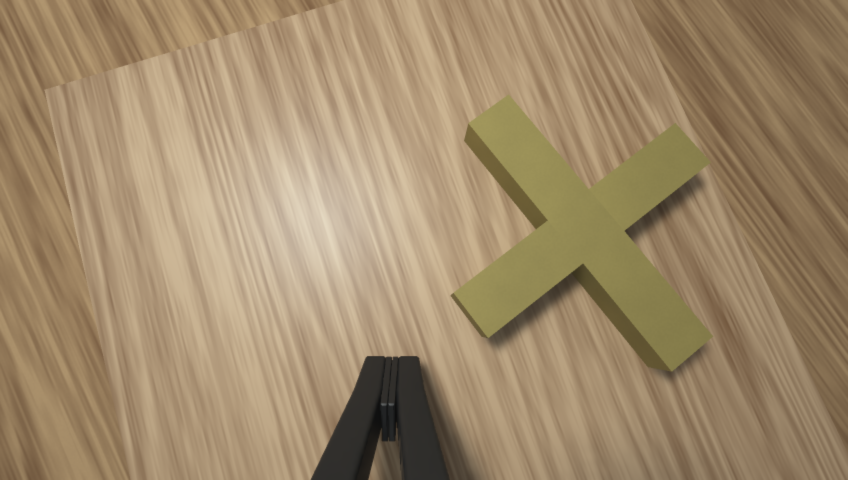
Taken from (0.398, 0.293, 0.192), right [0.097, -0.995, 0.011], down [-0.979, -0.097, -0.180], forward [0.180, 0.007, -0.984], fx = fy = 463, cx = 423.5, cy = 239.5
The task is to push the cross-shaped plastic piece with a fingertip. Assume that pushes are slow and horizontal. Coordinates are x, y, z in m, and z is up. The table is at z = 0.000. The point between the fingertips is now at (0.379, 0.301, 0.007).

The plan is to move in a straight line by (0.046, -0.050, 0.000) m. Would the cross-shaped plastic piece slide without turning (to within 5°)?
Yes.
